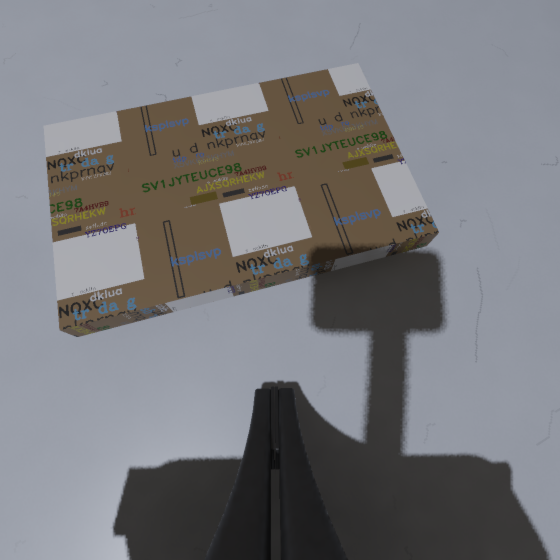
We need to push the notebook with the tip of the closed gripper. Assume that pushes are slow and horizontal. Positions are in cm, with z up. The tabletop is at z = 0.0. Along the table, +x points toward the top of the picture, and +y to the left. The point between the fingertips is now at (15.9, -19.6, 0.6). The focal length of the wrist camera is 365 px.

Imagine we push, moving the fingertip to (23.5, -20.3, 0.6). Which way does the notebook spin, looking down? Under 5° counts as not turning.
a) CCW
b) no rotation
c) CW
a
